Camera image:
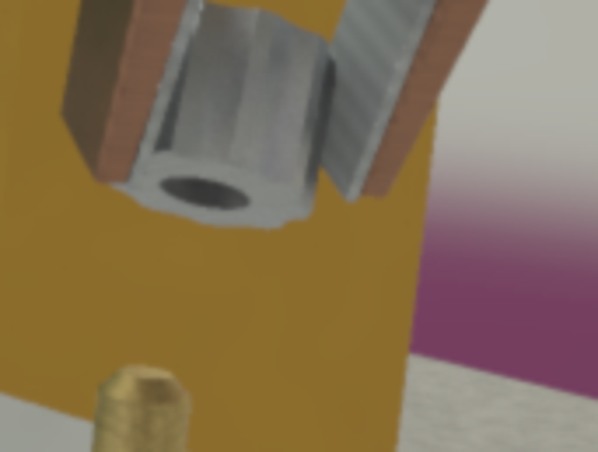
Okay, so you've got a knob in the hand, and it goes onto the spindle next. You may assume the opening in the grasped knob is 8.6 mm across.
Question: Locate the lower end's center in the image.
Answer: x=204, y=193
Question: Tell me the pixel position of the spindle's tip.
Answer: x=146, y=372
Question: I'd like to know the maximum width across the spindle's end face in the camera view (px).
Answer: 53 px
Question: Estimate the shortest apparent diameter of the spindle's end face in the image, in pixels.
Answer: 11 px
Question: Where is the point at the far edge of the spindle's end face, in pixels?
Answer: x=147, y=367
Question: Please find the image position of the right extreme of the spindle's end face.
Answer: x=172, y=375
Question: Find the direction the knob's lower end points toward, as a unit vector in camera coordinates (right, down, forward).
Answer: [-0.20, 0.94, -0.29]
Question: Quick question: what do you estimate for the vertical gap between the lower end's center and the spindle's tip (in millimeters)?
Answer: 15.1 mm
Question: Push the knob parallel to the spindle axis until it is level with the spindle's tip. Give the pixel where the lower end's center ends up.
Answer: x=187, y=354
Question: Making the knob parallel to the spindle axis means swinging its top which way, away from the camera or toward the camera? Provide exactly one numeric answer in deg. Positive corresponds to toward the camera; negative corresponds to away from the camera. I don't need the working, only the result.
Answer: 24.0
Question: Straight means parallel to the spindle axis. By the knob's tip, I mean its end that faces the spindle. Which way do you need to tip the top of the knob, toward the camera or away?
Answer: toward
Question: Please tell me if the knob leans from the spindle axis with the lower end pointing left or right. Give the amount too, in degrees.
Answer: left, 5.4°
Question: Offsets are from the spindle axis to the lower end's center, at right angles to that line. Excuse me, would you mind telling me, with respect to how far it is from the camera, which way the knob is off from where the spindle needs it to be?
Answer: Too far from the camera
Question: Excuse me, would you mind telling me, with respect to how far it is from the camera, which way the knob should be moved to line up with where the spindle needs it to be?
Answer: Nearer the camera
